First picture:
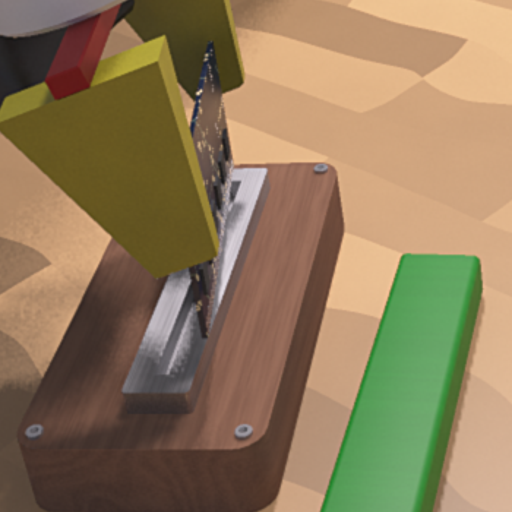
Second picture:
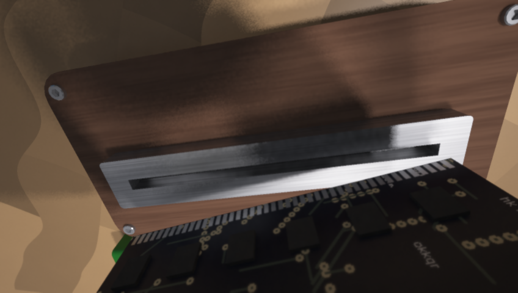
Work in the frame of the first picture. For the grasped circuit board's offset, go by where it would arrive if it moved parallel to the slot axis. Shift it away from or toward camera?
Away

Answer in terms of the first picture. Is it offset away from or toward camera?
Toward

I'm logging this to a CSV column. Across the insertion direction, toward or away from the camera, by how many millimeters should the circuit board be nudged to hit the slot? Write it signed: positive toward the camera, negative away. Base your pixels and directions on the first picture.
-1.7

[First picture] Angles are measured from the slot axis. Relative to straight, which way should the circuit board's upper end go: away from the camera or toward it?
Its upper end should go toward the camera.

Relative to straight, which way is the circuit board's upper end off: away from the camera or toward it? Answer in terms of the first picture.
Its upper end is off away from the camera.

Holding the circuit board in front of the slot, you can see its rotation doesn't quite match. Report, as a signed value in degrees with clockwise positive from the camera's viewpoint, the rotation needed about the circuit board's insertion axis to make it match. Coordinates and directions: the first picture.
+8 degrees

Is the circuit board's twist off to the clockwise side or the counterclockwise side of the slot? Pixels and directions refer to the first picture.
counterclockwise

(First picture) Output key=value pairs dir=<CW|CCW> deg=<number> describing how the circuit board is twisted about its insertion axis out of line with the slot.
dir=CCW deg=8

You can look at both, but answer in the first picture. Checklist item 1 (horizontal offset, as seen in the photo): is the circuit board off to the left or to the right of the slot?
Right
